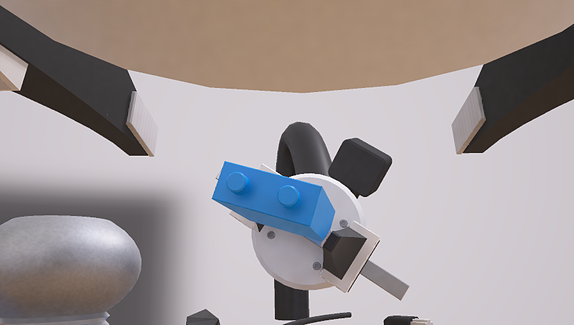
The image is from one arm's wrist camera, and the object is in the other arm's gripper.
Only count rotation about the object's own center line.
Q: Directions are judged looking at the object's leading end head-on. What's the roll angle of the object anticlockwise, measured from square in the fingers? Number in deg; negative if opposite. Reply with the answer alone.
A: 17

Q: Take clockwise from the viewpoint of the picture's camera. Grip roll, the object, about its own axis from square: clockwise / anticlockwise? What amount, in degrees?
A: Anticlockwise, 17°

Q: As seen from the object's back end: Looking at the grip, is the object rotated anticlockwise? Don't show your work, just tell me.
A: No

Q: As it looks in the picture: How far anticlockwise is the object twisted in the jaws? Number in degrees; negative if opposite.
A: 17
